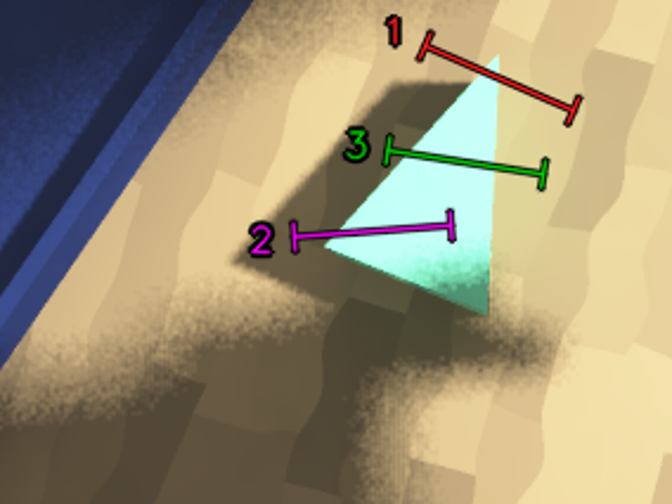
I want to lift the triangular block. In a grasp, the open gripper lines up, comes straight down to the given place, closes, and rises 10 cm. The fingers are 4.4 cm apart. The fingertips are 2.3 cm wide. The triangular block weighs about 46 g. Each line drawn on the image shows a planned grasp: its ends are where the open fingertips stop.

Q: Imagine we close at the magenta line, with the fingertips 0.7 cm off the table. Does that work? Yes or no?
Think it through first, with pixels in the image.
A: Open fingertips: (294, 236) and (451, 225)
Way in: a finger hits the triangular block at (452, 258).
Answer: No
